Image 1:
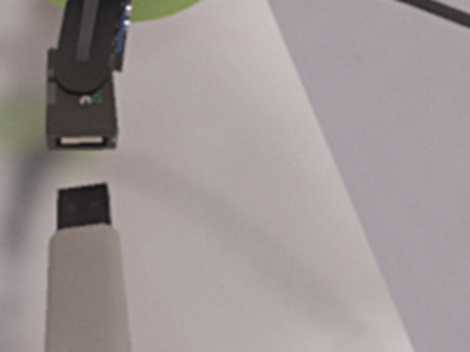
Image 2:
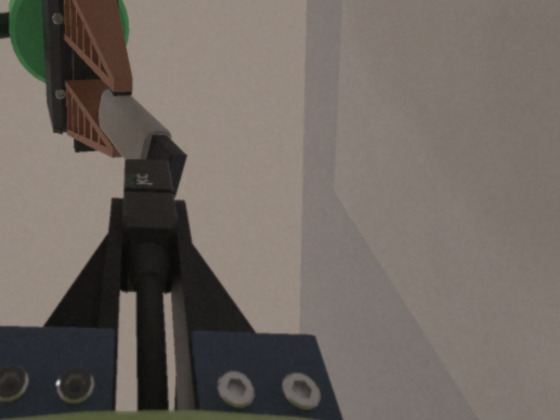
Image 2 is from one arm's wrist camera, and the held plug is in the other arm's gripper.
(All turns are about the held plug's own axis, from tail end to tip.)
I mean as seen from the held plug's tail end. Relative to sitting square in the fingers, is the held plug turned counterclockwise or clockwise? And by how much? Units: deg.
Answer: Counterclockwise, 11°
